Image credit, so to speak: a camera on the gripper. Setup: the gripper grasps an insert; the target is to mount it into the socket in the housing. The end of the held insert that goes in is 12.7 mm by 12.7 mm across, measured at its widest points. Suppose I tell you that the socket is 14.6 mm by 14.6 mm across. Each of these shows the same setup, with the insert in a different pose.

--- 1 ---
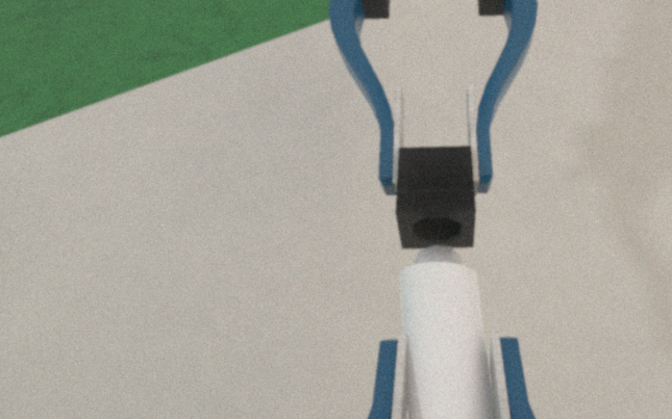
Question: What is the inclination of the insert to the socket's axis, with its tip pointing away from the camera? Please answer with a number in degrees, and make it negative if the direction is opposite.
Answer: 7
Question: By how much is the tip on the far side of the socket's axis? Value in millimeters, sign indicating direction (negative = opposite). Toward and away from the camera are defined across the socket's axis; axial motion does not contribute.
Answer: 2
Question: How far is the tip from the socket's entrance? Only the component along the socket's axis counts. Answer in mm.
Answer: 8 mm

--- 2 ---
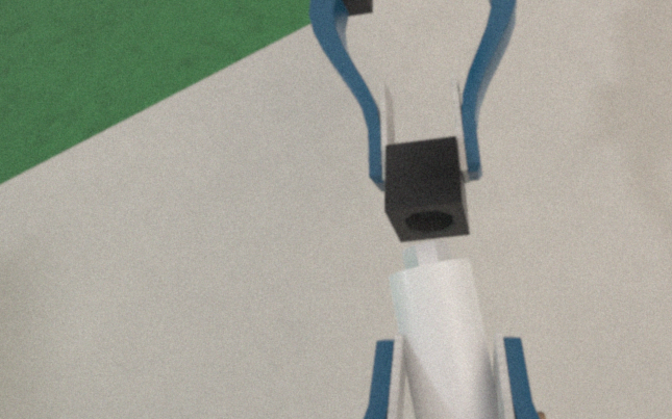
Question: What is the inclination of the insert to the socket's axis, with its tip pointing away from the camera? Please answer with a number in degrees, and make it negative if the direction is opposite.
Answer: -12
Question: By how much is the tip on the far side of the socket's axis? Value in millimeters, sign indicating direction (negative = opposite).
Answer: -10
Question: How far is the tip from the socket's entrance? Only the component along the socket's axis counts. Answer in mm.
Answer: 12 mm
